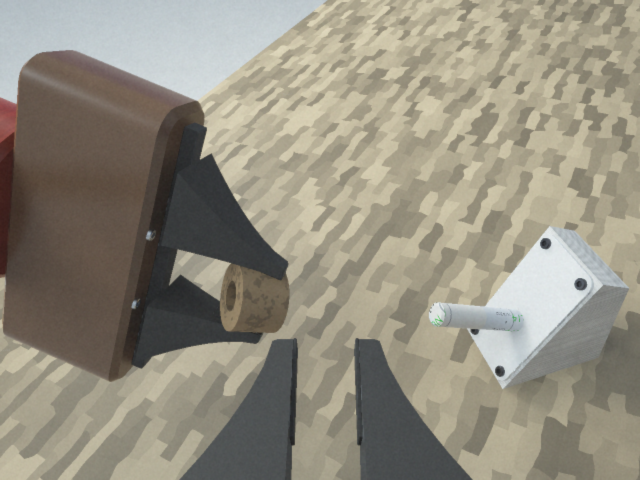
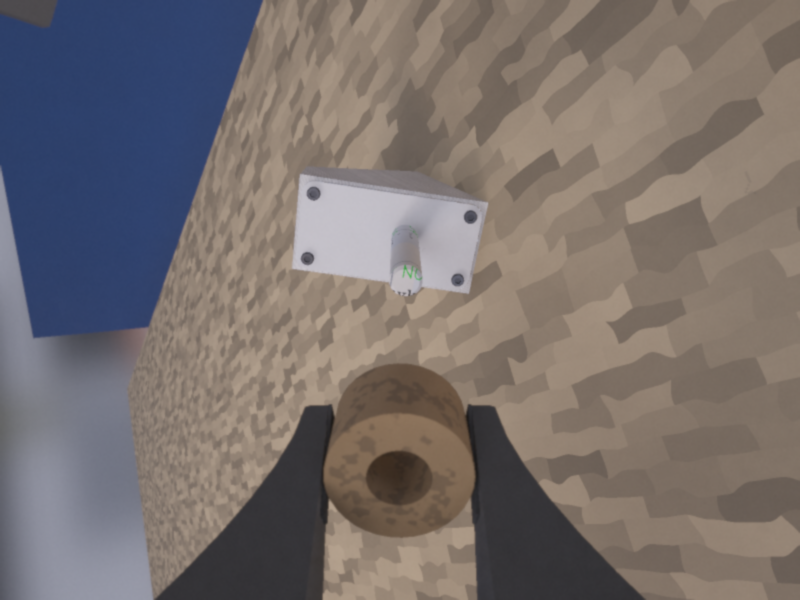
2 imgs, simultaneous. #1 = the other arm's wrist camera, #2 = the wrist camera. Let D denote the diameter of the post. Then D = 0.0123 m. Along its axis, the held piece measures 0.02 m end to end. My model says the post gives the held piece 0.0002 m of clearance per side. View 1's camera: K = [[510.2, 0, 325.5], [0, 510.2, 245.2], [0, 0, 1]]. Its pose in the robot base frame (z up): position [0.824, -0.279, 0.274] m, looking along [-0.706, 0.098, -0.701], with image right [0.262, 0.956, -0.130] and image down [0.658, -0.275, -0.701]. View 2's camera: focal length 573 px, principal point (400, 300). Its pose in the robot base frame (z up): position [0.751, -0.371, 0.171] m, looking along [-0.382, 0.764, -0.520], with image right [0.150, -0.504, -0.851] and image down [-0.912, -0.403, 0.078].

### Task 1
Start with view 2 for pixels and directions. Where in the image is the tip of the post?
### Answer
(406, 281)
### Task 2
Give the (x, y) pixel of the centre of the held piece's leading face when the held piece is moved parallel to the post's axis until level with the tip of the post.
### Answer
(400, 280)
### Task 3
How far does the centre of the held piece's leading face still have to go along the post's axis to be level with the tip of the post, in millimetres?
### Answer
88 mm
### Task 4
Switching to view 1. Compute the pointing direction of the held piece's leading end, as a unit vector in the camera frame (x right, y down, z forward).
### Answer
[0.87, 0.12, 0.47]
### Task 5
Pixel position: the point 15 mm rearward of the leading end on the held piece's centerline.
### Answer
(242, 296)
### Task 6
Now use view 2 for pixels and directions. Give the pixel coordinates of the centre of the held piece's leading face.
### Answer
(400, 420)
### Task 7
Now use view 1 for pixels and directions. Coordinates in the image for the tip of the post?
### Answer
(434, 314)
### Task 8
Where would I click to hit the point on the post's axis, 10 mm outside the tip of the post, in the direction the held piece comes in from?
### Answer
(419, 313)
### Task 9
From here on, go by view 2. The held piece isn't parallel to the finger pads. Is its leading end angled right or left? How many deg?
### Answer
right, 1°
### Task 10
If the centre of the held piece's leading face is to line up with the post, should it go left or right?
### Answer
right
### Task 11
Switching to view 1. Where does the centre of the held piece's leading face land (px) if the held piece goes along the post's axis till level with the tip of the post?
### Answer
(437, 311)
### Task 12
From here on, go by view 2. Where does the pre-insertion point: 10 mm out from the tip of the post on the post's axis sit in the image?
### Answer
(406, 292)
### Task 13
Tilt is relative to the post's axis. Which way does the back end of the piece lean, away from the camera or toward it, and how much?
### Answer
Toward the camera, 2 degrees.
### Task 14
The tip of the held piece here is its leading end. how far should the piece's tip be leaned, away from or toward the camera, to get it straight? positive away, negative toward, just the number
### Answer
-2°
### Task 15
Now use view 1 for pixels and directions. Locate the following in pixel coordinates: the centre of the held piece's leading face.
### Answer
(275, 299)
